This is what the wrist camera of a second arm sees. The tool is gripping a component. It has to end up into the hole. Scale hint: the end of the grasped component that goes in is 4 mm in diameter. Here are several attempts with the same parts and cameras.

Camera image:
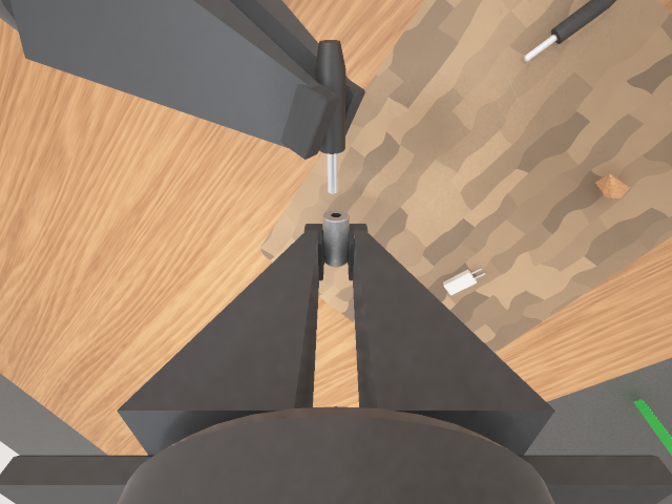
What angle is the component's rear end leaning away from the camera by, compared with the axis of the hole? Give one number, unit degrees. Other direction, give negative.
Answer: -8

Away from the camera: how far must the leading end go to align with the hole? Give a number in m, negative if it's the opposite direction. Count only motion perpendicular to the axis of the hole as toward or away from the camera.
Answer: 0.002

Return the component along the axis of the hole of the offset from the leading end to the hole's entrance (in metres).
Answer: 0.011

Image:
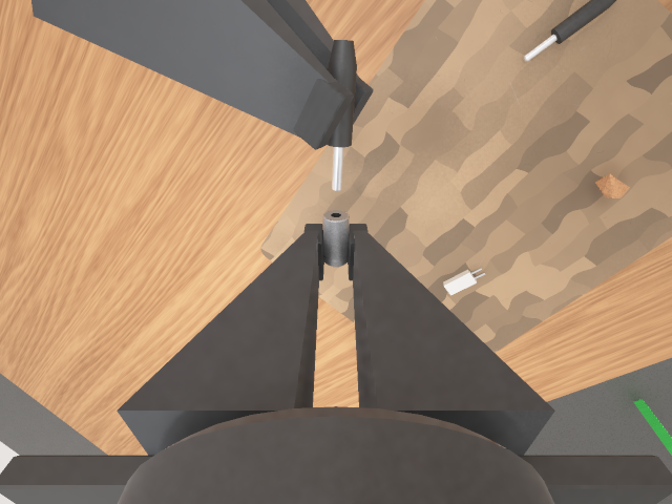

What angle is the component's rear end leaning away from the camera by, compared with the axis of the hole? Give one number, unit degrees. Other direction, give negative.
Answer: 2

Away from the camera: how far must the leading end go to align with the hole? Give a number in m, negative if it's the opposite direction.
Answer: 0.000

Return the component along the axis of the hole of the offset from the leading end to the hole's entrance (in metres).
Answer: 0.011

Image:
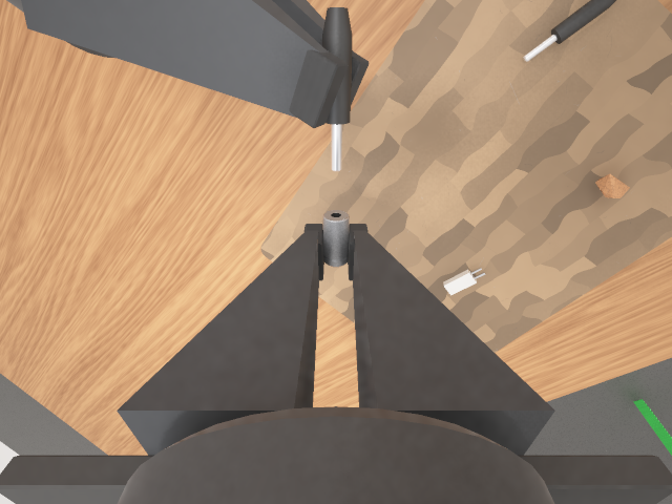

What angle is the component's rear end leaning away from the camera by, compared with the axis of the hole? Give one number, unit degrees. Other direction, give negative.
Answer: 0

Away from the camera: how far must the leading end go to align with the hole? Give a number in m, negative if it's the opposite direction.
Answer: 0.000

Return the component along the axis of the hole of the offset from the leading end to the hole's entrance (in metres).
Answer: 0.019

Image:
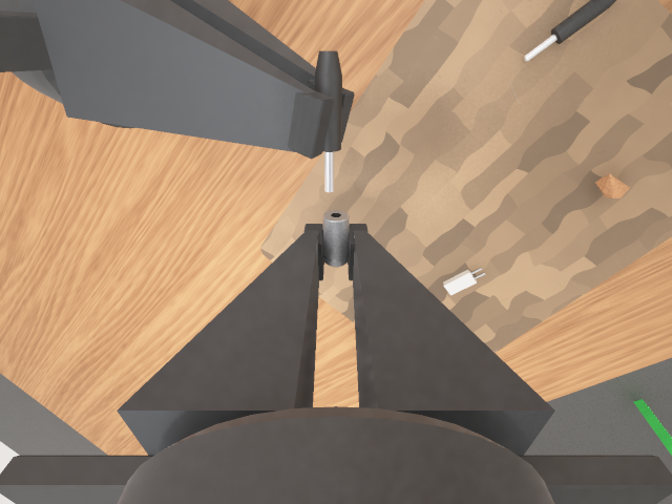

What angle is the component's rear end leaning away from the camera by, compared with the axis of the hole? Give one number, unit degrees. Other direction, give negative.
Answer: 0

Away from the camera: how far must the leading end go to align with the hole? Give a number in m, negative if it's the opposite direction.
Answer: -0.005

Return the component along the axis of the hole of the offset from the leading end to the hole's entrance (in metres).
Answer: 0.008

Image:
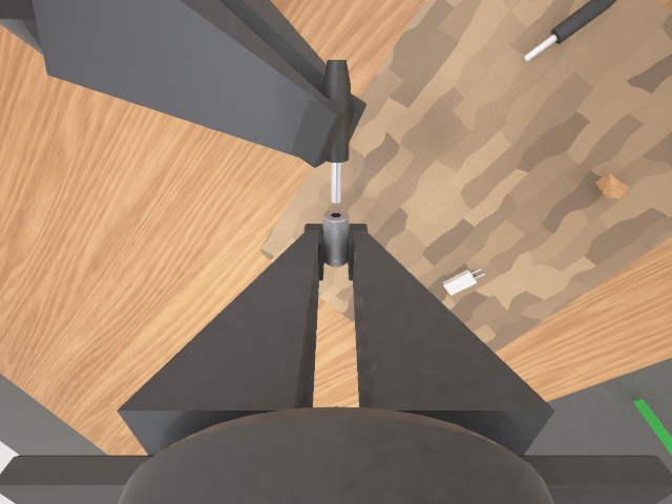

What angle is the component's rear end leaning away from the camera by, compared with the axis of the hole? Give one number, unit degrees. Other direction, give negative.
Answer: 0

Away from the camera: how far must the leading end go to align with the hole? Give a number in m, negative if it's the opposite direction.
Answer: 0.000

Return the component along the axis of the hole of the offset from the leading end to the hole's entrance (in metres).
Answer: 0.006

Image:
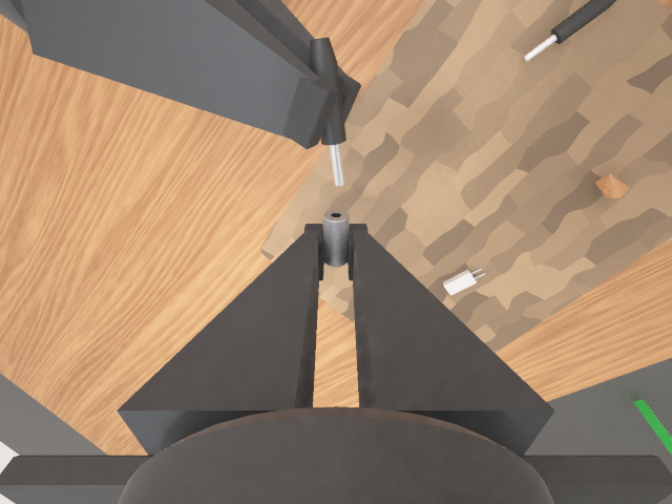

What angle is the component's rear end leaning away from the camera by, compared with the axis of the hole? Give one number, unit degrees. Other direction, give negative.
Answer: -3

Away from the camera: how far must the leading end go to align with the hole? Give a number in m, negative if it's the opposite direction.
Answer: -0.003

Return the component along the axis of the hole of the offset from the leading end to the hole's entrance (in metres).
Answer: 0.012

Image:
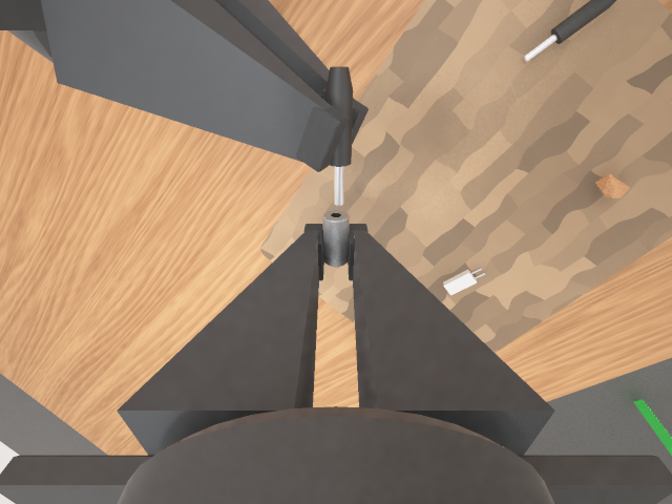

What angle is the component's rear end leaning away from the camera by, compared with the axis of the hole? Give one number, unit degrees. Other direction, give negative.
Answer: -1

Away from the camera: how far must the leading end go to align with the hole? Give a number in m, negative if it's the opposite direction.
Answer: -0.002

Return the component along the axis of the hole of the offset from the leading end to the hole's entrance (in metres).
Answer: 0.004
